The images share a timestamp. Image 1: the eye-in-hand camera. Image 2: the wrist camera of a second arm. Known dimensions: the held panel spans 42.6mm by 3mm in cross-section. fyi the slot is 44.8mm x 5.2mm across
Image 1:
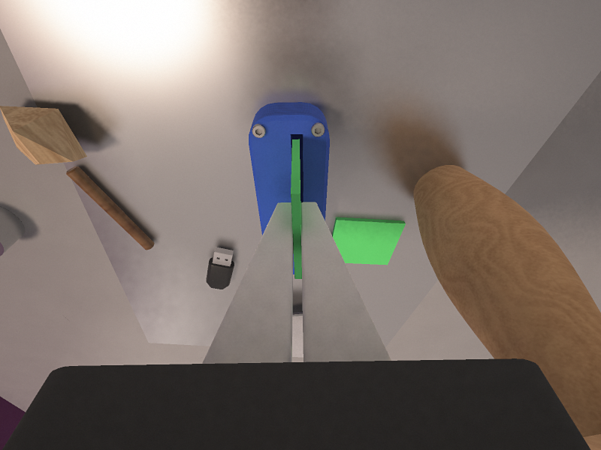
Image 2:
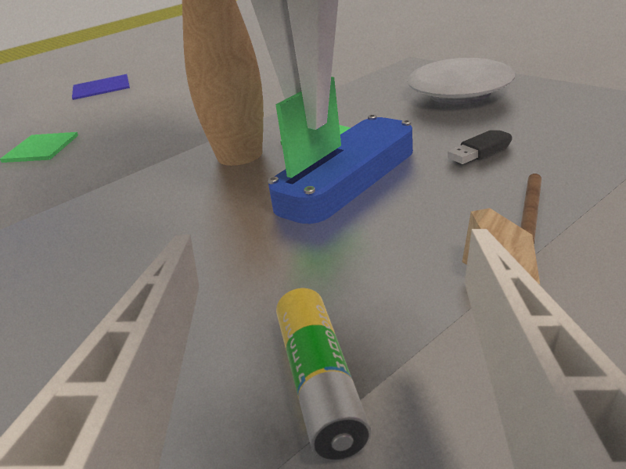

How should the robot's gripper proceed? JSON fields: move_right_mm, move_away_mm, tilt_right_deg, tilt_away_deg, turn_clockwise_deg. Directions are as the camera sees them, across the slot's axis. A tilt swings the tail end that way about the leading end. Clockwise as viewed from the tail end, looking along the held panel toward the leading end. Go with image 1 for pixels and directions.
{"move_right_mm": 0.4, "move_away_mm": 0.3, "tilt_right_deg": 0, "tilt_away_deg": 0, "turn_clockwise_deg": 0}

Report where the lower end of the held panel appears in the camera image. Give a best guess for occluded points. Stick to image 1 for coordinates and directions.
x=297, y=182

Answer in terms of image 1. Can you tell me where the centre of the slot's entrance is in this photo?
x=297, y=180

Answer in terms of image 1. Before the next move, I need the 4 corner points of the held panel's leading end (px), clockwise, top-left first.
x=292, y=139, x=299, y=139, x=300, y=217, x=295, y=218

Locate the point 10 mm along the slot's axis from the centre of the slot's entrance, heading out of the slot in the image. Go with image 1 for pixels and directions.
x=297, y=192

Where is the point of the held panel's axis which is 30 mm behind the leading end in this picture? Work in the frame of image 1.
x=297, y=226

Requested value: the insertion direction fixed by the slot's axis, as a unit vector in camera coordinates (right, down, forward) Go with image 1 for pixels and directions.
[-0.01, -0.67, 0.75]

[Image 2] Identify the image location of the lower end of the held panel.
x=315, y=160

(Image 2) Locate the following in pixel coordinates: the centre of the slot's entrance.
x=315, y=165

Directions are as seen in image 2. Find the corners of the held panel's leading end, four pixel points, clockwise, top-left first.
x=287, y=177, x=336, y=145, x=341, y=145, x=291, y=178

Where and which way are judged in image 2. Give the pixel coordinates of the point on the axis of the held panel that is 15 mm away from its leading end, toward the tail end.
x=311, y=134

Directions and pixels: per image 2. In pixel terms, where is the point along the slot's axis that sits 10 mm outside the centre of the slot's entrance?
x=313, y=148

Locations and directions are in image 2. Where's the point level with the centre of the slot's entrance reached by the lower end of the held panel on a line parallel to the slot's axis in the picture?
x=315, y=165

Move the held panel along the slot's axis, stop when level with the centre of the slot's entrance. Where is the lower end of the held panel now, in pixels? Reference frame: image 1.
x=297, y=179
